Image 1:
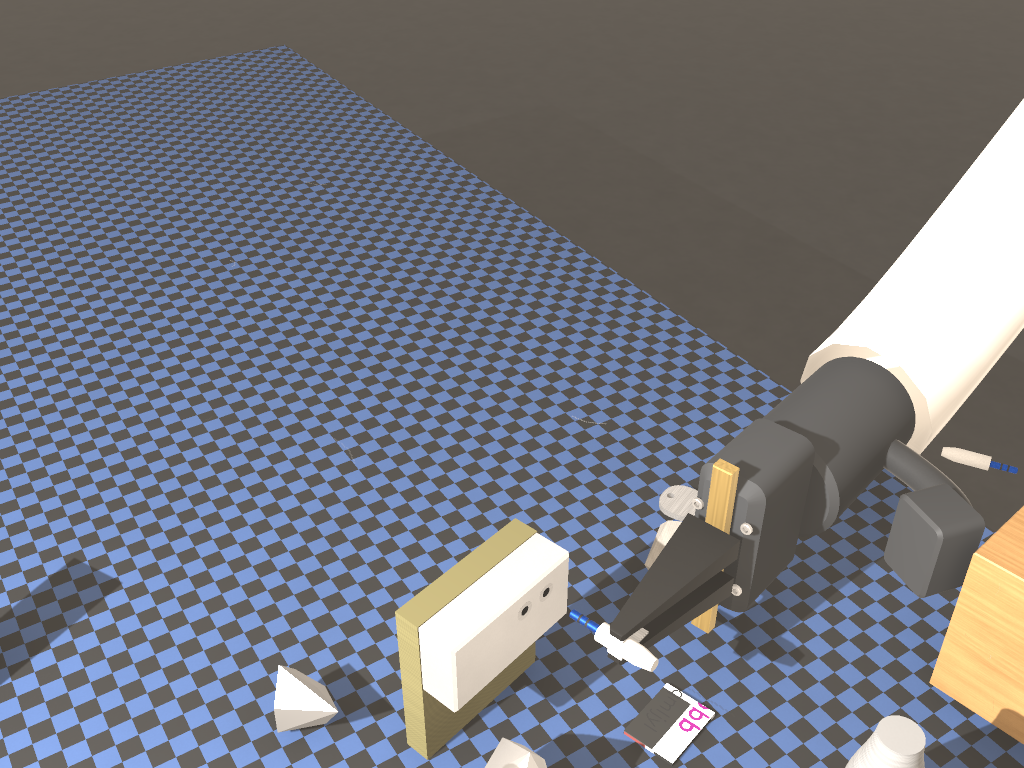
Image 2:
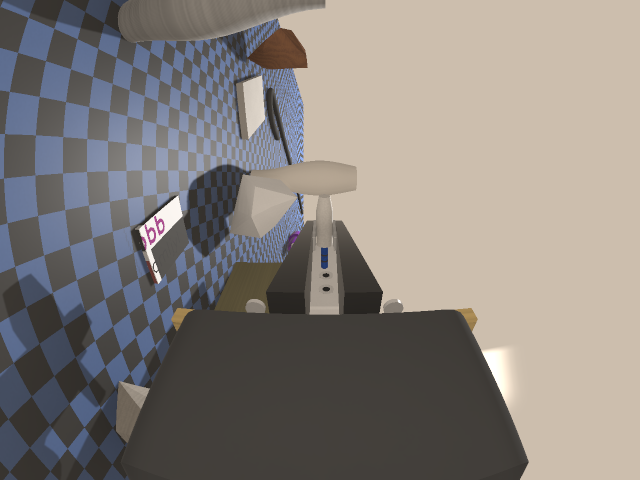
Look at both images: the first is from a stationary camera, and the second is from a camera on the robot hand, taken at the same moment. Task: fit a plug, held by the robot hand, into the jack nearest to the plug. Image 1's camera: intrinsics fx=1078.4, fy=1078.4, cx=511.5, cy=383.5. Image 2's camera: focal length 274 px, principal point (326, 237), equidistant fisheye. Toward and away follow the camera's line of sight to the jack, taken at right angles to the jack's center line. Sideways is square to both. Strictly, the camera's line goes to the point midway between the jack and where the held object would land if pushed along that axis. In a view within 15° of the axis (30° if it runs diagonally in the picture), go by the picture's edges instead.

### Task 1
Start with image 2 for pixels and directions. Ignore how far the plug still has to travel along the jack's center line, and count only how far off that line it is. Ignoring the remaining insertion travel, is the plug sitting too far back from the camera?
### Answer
Yes.
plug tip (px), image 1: (571, 612)
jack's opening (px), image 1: (546, 592)
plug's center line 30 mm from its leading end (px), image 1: (635, 653)
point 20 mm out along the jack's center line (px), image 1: (586, 618)
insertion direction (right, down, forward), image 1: [-0.75, -0.38, 0.54]
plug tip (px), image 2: (324, 267)
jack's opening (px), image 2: (326, 289)
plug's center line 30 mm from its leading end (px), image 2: (324, 213)
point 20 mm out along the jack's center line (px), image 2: (326, 257)
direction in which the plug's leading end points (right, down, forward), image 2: [0.00, 0.88, 0.48]
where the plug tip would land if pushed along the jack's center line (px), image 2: (324, 287)
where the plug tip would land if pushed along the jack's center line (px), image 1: (544, 595)
